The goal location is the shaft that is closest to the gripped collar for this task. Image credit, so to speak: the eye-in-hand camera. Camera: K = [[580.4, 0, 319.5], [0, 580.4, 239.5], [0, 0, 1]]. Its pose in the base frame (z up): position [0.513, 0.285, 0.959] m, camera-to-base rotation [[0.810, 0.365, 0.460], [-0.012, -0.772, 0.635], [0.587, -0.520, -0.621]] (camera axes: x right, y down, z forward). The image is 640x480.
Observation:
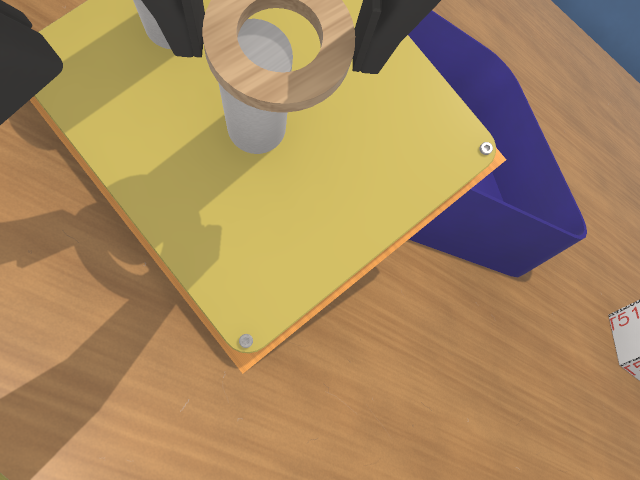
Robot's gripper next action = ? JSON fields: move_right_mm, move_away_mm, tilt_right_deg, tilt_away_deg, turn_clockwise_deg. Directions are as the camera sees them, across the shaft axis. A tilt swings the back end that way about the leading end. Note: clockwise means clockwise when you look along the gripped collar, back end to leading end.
{"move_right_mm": -6.5, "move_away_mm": -0.7, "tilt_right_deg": -2, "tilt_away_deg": -5, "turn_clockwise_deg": 0}

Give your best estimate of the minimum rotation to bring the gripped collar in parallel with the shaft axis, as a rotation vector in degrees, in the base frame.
[4, -1, 2]

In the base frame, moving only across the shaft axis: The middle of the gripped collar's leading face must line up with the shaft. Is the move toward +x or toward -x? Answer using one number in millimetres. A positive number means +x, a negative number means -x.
-5.3

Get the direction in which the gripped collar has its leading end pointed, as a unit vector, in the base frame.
[0.43, 0.44, -0.79]

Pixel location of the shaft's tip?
[253, 55]

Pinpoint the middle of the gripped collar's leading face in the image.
[279, 44]

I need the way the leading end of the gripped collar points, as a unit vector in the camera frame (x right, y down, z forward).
[-0.12, 0.23, 0.97]

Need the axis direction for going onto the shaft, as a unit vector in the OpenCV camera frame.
[-0.09, 0.15, 0.98]

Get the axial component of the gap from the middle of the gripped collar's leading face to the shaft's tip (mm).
4.6 mm

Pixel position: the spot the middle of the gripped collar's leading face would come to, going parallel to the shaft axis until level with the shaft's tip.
[278, 53]

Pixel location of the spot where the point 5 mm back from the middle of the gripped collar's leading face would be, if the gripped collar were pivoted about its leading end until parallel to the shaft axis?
[279, 35]

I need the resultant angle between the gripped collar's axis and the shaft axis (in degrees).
5 degrees
